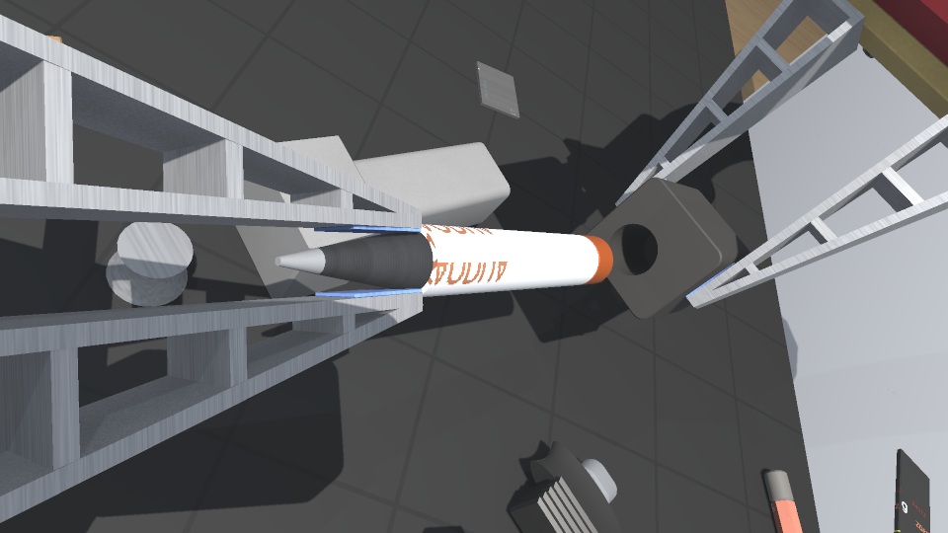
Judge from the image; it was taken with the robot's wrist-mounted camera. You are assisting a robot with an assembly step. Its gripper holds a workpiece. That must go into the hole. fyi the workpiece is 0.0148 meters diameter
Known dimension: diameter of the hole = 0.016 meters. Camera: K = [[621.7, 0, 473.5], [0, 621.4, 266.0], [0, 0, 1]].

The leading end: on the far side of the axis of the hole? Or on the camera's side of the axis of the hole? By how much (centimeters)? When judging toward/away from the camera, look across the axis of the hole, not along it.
1.0 cm to the far side
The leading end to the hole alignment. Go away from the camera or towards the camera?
towards
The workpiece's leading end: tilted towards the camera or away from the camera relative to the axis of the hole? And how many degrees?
0 degrees
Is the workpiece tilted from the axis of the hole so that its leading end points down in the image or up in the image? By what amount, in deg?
0 degrees
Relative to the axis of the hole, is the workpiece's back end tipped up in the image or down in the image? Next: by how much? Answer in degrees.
0 degrees
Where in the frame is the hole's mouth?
[632, 249]
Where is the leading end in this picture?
[591, 259]
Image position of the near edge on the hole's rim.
[657, 249]
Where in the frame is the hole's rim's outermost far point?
[608, 249]
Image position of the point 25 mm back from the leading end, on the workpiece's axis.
[552, 260]
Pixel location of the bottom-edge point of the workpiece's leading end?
[591, 280]
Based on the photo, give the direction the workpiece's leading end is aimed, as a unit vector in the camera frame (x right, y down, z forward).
[0.58, -0.01, 0.81]
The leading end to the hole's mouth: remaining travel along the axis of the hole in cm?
0.7 cm
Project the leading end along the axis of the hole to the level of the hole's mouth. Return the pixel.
[601, 259]
